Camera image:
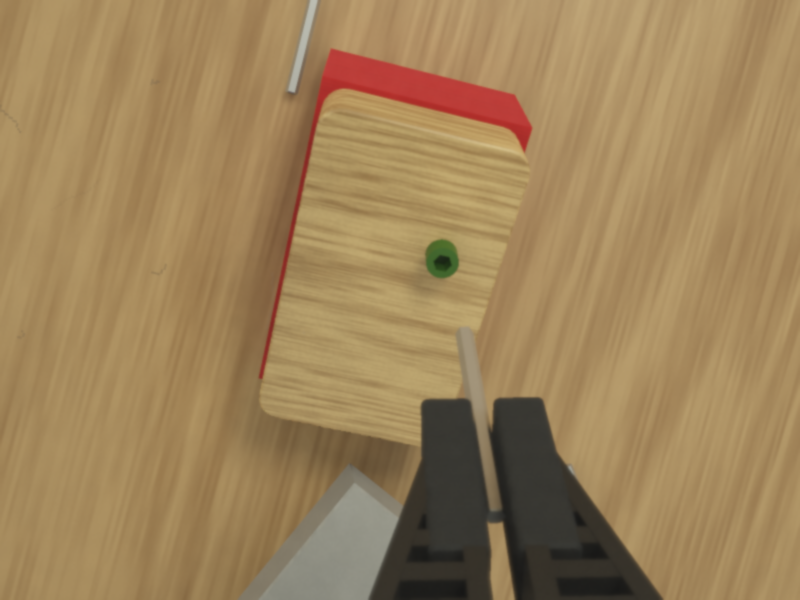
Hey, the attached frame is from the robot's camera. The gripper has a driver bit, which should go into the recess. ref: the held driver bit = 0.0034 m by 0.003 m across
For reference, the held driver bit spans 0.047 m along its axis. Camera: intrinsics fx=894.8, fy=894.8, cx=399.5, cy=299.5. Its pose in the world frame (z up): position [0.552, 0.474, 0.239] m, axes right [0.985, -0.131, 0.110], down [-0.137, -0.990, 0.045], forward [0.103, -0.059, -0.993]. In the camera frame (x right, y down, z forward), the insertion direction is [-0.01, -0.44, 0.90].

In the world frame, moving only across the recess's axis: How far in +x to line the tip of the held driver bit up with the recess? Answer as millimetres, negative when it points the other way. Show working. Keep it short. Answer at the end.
Move right ≈ -2.3 mm, along [0.99, 0.02, 0.16]
Move away from the camera ≈ -0.7 mm, along [0.08, -0.92, -0.38]
x: -2.3 × 0.99 + -0.7 × 0.08 = -2.3 mm
=> -2.3
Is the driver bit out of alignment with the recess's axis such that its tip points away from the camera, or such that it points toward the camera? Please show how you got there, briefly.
Tip at (464, 332)
30 mm back along its center line: (482, 438)
If it were straight, that would be at (478, 422)
The difference has a component of 17.7 px away from the camera
At about 5.19 px/mm, that's 17.7 / 5.19 = 3.4 mm
Its rear end leans asin(3.4 / 30) = 7° that way, so its tip points toward the camera
=> toward
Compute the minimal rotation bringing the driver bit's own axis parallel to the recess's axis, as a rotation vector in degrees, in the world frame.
[-6, -1, -1]
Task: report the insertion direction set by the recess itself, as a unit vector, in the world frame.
[0.14, 0.39, -0.91]
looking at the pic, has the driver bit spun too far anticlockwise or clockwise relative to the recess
anticlockwise
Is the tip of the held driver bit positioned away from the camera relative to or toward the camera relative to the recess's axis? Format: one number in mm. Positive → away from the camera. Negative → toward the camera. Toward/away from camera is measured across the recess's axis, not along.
0.7
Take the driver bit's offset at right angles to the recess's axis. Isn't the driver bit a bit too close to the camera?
No
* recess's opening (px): (442, 263)
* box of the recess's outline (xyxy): [433, 255, 451, 271]
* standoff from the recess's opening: 31.6 mm
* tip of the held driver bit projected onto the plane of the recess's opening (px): (453, 264)
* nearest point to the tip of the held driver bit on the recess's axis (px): (451, 331)
